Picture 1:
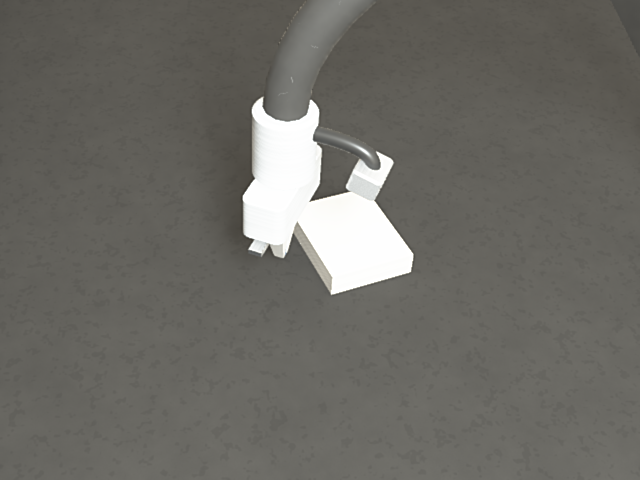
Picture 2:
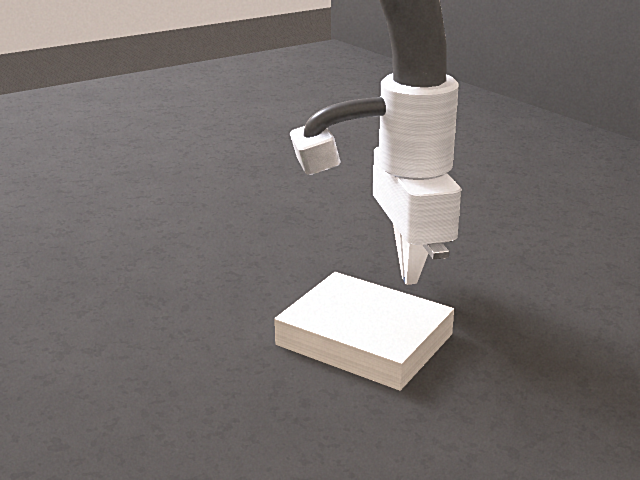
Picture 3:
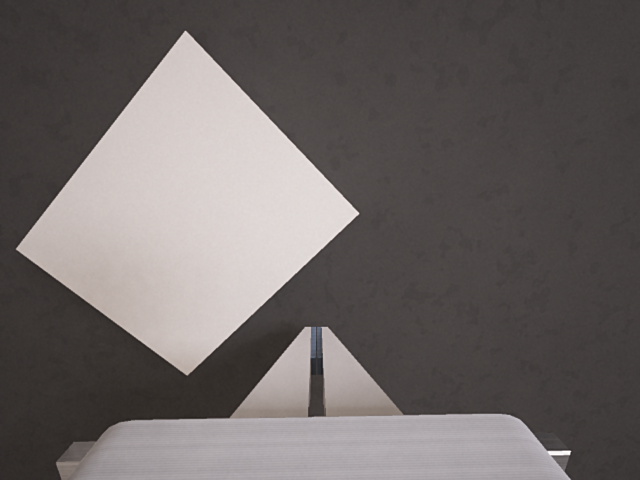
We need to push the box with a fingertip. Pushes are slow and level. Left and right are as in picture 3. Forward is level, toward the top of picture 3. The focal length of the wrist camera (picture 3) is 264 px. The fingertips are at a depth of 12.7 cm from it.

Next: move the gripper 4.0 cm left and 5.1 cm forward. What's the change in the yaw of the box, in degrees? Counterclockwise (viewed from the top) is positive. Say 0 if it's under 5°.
8
